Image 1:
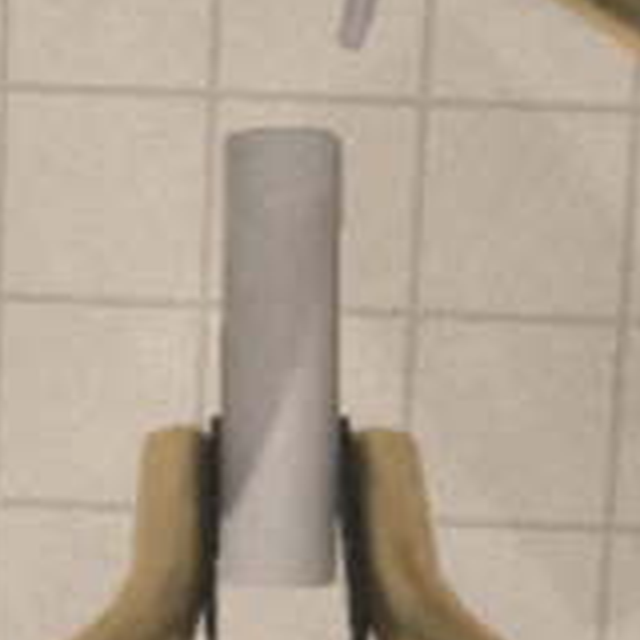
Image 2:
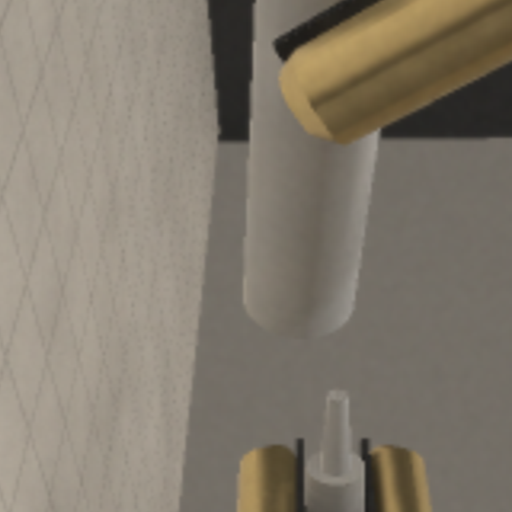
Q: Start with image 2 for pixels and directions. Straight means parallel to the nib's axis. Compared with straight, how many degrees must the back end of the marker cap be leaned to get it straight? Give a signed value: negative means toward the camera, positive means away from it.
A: +15°
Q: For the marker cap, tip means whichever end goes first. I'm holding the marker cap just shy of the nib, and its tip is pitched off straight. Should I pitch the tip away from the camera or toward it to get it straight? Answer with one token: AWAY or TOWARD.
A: TOWARD
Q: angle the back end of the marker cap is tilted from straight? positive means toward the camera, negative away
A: +15°
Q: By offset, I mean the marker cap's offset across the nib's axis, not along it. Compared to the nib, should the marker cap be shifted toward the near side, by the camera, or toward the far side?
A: Toward the near side, 3 mm.
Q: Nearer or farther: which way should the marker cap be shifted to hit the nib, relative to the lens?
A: Nearer
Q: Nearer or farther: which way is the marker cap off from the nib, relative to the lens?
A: Farther
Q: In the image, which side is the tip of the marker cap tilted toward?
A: Left
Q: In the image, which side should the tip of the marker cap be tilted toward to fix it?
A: Right
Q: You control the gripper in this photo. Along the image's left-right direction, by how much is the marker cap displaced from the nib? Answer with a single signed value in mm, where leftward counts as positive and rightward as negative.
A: +4 mm
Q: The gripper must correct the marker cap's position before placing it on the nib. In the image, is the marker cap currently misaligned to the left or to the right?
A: To the left
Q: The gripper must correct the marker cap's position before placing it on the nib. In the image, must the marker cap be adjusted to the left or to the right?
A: To the right
